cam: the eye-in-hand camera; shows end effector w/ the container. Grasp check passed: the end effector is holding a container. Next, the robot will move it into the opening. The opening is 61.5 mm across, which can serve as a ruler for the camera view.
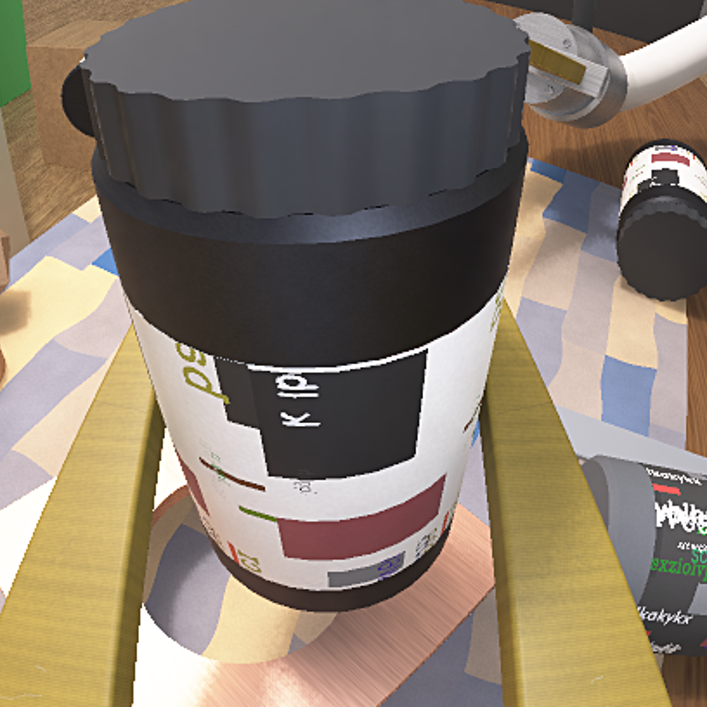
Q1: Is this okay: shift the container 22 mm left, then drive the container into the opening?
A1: No. Tilt the container's upper end 6 degrees right, pivoting on its bottom. Then make that move, and slide it straight in.
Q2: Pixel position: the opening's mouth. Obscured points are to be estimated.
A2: (241, 559)
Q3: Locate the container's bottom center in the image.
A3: (328, 500)
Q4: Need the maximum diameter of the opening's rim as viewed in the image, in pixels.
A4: 217
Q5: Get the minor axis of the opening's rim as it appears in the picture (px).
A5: 192
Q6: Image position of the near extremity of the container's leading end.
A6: (332, 607)
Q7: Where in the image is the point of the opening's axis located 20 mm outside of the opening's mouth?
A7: (237, 527)
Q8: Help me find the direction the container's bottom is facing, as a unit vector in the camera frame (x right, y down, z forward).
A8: [0.01, 0.75, 0.66]
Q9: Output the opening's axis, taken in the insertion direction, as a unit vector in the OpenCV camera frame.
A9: [-0.10, 0.73, 0.68]
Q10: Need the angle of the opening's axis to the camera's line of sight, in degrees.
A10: 25
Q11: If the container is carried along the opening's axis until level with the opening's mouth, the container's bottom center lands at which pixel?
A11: (320, 559)
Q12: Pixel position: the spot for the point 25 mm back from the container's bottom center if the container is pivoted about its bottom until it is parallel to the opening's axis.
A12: (336, 439)
